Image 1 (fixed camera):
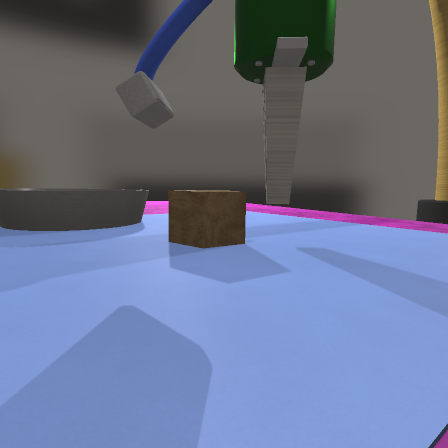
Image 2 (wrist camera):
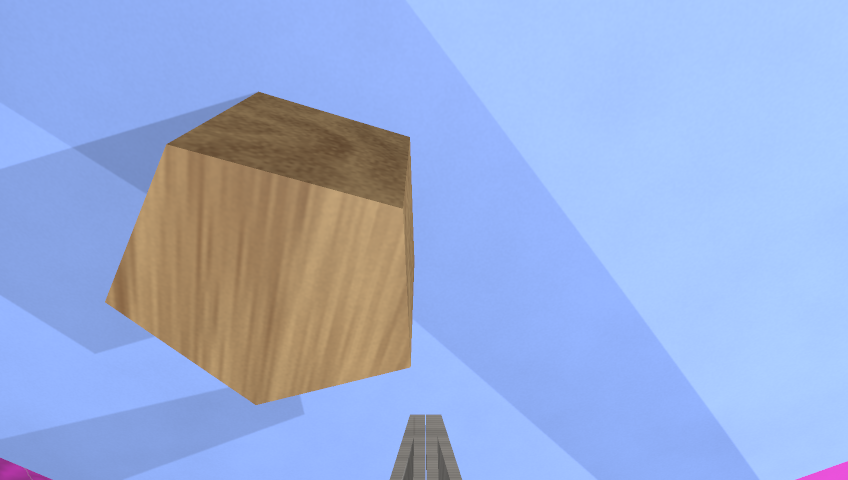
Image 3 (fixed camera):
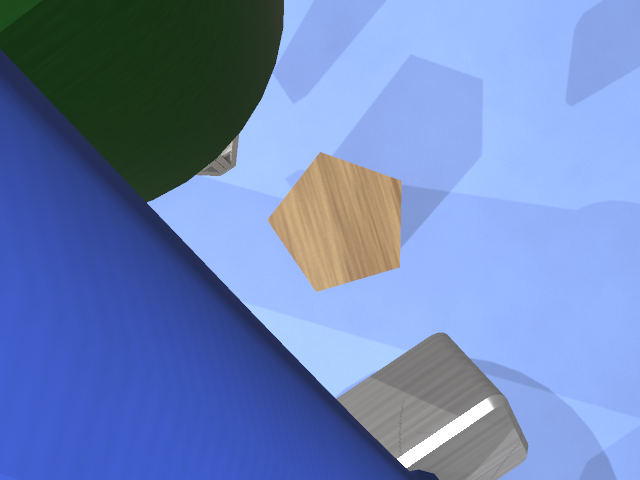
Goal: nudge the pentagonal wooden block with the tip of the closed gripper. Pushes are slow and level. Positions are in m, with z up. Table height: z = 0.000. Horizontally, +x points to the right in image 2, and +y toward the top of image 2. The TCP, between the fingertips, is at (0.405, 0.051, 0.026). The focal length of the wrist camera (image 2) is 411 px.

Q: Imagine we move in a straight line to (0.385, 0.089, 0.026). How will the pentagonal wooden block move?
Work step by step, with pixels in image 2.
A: The push goes from (425, 436) to (328, 319).
In image 2, it goes mostly up.
The center of mass is at (299, 244). Projected to the push's height, it's at (287, 267).
The push's line passes through the center of mass.
Pushing up, through the center of mass, slides it with almost no turn.
Answer: It slides along with almost no turn.

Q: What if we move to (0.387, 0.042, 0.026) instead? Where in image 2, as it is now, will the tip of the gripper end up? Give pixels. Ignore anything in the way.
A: (357, 459)
